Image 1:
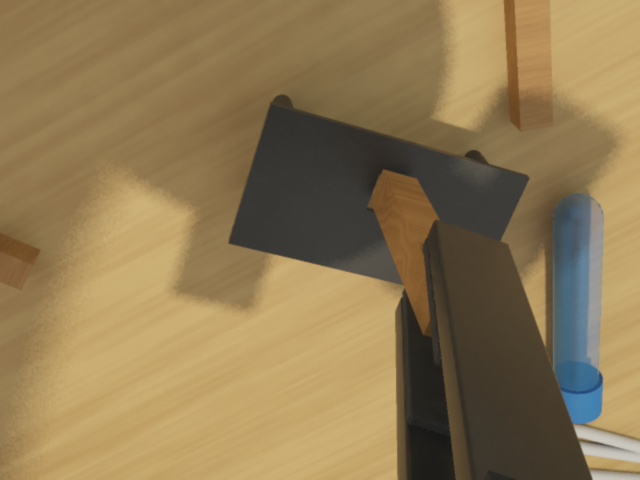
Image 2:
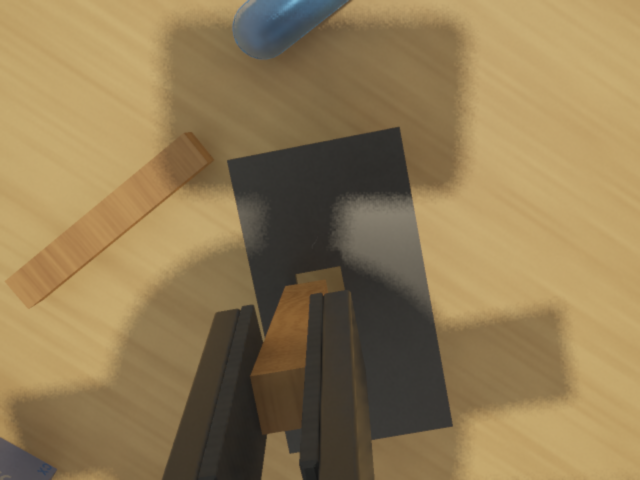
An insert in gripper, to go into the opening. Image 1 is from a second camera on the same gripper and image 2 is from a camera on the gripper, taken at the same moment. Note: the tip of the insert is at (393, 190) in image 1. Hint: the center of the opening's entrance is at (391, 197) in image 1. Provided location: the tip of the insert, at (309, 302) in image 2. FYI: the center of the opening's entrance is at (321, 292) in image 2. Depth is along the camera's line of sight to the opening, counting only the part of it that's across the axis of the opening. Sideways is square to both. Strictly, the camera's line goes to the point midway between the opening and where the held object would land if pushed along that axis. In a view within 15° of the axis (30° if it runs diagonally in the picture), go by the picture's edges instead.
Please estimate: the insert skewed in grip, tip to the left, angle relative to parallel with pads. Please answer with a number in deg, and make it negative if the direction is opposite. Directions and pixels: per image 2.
1

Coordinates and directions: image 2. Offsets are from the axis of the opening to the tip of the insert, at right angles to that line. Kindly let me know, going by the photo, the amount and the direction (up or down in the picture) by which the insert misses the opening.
Down, 1 mm

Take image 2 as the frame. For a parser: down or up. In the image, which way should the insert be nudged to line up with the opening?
up

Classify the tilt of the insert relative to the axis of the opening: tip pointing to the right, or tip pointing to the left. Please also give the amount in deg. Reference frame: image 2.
0°

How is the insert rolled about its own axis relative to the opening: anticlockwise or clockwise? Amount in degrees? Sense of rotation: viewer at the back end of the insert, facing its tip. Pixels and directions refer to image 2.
Clockwise, 1°

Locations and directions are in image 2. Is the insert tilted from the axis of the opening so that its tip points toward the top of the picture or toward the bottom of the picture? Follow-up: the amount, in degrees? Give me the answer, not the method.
0°
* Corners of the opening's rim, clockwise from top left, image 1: (379, 174), (417, 184), (403, 219), (365, 210)
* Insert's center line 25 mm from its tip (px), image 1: (417, 240)
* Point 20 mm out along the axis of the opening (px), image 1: (409, 236)
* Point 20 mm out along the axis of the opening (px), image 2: (317, 319)
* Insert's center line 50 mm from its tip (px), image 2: (288, 391)
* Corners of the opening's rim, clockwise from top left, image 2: (294, 274), (340, 266), (348, 310), (303, 318)
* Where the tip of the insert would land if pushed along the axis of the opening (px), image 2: (309, 299)
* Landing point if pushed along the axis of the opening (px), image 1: (391, 186)
